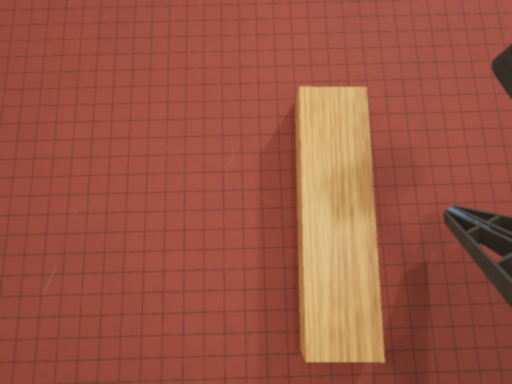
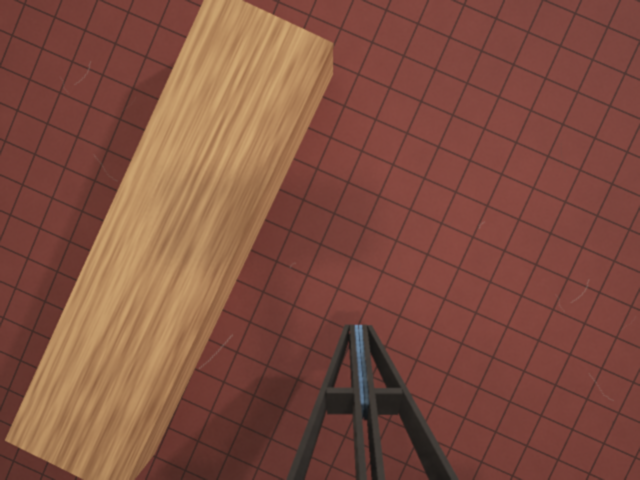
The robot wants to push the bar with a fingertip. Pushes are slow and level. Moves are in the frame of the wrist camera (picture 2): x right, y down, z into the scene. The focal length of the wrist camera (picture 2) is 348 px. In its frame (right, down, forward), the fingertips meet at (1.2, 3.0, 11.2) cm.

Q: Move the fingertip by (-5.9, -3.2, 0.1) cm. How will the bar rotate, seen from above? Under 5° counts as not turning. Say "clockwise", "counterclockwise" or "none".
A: counterclockwise

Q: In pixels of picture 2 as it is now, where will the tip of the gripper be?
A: (176, 232)

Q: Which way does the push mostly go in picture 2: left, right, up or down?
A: left

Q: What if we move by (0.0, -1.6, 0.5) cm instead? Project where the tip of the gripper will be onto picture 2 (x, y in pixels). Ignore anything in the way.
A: (356, 281)

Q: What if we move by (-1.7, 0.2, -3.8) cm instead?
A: (297, 391)
